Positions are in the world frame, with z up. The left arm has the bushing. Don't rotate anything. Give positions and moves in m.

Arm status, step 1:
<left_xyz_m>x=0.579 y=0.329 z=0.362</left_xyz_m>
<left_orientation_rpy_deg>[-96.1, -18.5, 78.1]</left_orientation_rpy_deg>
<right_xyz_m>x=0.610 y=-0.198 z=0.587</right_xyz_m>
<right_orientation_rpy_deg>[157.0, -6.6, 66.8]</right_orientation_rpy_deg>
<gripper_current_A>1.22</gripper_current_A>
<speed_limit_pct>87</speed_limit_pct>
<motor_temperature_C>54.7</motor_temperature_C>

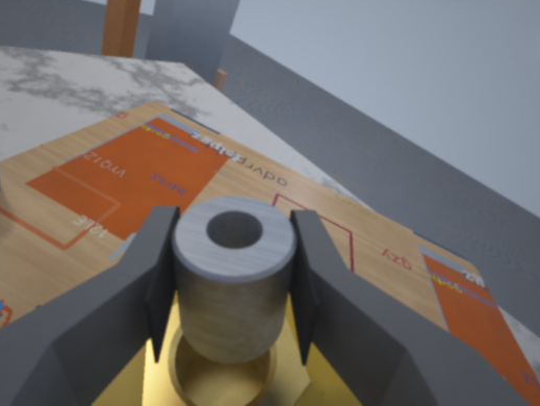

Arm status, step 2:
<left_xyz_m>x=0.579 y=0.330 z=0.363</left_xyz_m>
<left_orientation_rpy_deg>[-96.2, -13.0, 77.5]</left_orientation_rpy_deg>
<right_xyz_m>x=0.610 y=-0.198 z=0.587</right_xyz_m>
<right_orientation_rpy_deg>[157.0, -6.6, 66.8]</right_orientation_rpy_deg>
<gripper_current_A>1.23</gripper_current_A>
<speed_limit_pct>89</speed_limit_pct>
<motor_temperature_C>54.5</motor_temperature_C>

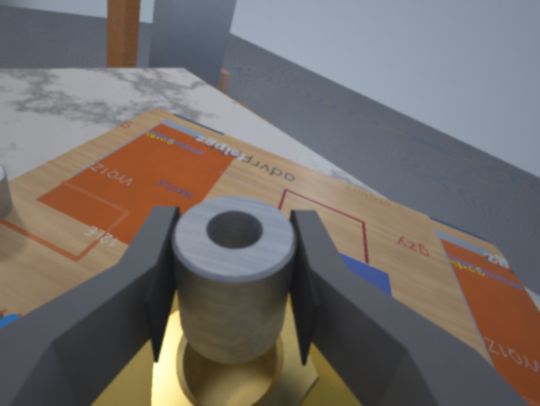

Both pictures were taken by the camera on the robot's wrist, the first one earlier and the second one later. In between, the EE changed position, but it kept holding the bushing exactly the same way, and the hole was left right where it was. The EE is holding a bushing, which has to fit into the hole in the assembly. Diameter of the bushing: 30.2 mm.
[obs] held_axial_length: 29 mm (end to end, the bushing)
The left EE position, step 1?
x=0.579 y=0.329 z=0.362
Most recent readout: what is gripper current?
1.23 A
